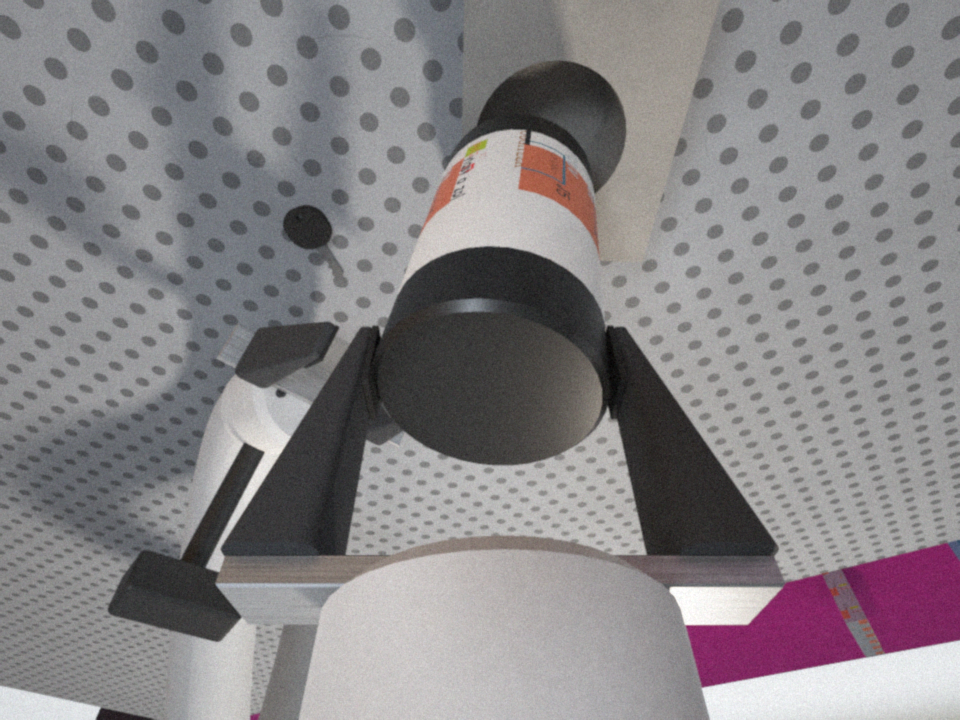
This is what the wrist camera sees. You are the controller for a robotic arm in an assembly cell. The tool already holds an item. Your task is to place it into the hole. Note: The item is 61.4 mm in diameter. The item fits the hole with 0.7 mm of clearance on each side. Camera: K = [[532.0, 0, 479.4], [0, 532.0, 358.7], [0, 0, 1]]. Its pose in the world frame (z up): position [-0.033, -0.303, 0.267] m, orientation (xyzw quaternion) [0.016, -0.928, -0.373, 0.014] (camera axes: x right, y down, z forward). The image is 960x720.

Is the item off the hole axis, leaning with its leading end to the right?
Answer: yes

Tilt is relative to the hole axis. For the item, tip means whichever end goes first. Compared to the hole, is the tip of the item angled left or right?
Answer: Right.

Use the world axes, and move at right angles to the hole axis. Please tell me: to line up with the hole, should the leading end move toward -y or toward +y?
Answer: -y

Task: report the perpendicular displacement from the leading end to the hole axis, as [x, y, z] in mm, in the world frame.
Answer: [-12.9, -14.0, 0.0]

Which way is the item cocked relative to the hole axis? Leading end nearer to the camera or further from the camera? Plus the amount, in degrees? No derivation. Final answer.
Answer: further, 2°

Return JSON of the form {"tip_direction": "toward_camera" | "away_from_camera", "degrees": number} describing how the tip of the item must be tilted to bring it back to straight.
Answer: {"tip_direction": "toward_camera", "degrees": 2}

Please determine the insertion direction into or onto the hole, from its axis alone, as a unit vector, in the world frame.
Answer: [0.00, 0.00, -1.00]

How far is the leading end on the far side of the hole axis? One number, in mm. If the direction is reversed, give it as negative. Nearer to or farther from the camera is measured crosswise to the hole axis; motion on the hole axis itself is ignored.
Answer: +9.6

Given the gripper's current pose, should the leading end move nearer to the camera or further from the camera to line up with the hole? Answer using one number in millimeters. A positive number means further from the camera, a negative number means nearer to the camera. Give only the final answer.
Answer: -9.6

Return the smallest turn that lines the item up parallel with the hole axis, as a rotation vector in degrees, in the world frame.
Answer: [0, -7, 0]
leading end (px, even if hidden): (517, 189)
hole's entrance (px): (549, 144)
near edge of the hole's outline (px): (535, 63)
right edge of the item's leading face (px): (587, 175)
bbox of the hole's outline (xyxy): [474, 60, 625, 212]
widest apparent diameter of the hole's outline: 159 px
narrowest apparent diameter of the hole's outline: 144 px
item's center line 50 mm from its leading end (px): (508, 254)
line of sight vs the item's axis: 26°
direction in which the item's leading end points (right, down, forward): [0.12, -0.69, 0.72]
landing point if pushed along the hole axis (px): (515, 175)
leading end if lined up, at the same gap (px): (553, 157)
